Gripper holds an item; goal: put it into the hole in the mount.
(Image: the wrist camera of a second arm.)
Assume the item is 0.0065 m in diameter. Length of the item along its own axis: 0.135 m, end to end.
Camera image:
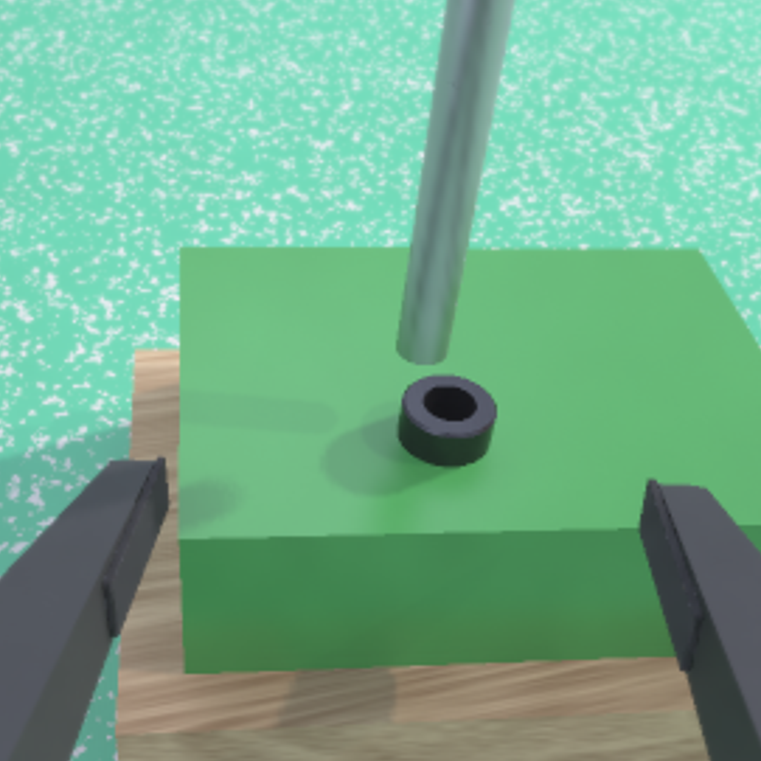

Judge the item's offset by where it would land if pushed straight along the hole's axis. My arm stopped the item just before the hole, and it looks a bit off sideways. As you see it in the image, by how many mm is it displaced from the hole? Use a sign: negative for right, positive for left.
+4.7 mm

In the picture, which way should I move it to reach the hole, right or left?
right

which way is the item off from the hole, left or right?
left
